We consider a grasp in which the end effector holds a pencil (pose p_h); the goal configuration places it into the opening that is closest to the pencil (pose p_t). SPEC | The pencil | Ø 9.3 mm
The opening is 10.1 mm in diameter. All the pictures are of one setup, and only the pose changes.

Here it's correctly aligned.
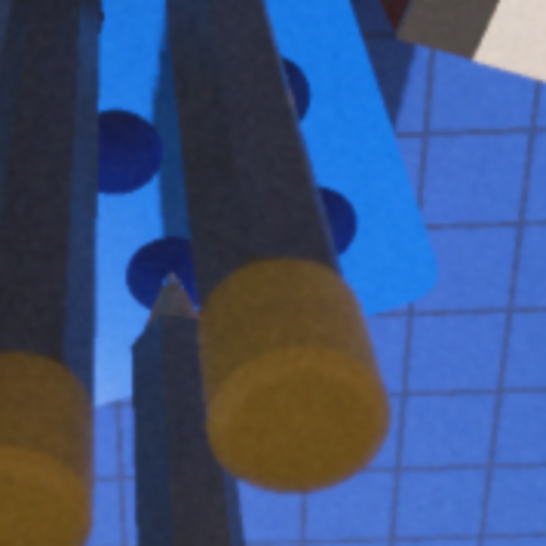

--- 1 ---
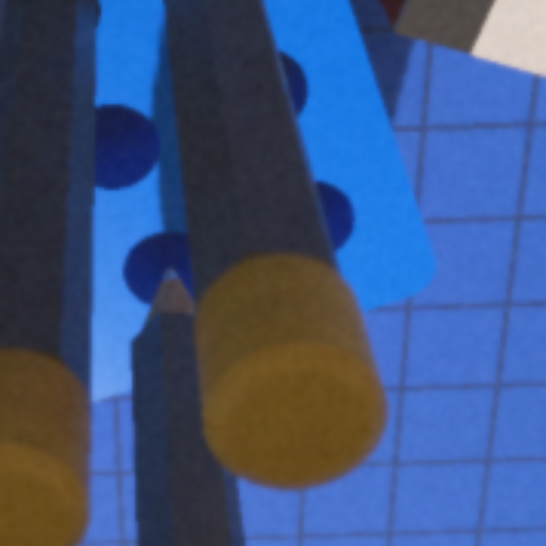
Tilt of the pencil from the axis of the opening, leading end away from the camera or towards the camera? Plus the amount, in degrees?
0°

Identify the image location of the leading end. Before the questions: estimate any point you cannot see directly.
(169, 272)

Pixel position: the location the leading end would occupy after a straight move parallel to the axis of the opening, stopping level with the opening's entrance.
(169, 270)

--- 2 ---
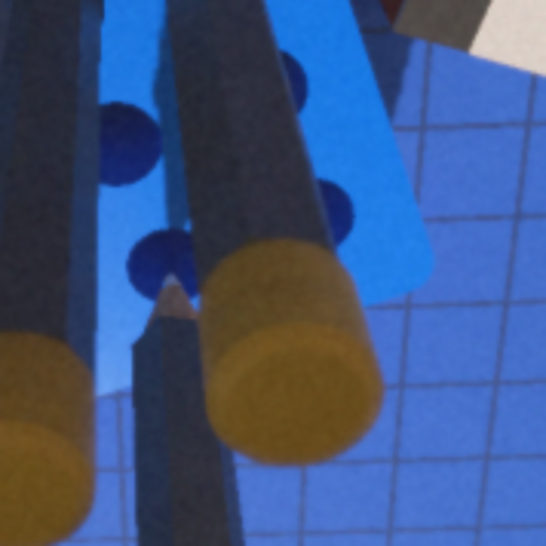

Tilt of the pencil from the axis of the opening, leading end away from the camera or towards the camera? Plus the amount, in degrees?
0°

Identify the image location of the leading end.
(170, 278)

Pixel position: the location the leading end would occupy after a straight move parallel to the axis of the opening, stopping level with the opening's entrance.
(169, 266)
